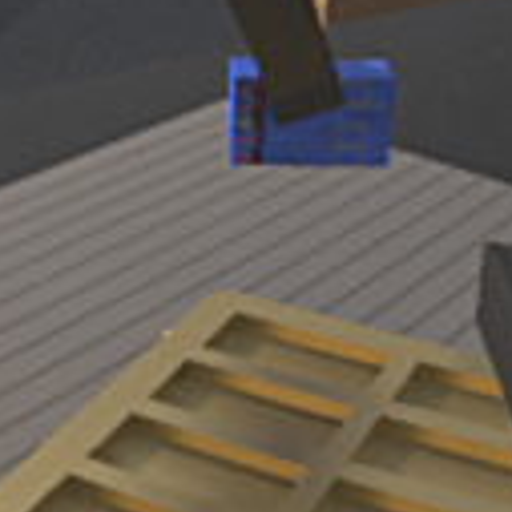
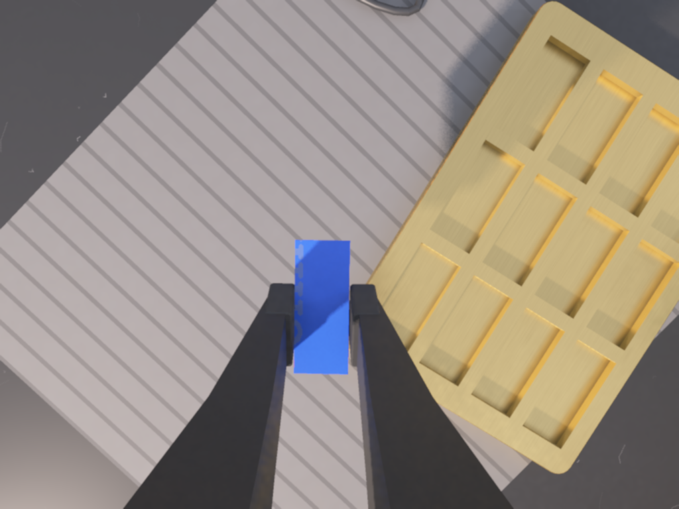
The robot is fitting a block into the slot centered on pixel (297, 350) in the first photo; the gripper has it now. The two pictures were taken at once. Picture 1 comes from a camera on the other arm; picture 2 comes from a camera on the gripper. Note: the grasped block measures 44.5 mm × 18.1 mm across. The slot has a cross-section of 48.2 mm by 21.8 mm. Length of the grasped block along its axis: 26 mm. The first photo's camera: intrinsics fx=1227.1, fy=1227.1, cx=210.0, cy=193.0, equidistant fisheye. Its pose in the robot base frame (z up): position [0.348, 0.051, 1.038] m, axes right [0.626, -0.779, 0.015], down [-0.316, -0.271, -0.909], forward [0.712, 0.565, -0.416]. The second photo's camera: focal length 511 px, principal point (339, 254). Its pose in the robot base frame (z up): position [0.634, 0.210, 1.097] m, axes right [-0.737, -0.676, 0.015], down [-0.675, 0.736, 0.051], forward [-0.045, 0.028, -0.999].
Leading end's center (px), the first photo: (306, 155)
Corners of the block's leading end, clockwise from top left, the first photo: (226, 143), (376, 145), (388, 167), (231, 165)
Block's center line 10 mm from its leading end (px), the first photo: (308, 122)
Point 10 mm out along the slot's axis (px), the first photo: (299, 318)
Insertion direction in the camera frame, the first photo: [-0.01, 0.91, 0.42]
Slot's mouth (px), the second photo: (413, 298)
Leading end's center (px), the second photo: (325, 298)
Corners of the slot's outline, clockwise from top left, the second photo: (421, 242), (461, 267), (406, 354), (366, 330)
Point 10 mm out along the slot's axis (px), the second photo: (417, 302)
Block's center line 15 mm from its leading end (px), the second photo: (323, 303)
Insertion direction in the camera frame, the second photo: [-0.01, -0.05, 1.00]
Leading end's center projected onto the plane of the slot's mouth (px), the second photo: (326, 286)
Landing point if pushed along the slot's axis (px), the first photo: (299, 279)

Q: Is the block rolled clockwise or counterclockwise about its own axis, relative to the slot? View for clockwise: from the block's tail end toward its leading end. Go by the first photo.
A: Counterclockwise

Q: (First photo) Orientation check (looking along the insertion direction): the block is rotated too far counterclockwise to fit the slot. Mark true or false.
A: True

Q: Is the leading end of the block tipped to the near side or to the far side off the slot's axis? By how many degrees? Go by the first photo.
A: 2.5 degrees to the near side

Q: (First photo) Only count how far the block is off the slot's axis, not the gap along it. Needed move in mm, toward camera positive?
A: 40.7 mm

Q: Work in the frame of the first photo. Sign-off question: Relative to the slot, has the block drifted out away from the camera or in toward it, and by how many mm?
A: Out away from the camera, 40.7 mm

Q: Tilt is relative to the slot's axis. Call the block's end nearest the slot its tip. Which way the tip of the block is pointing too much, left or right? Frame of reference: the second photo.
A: It points too much to the right.
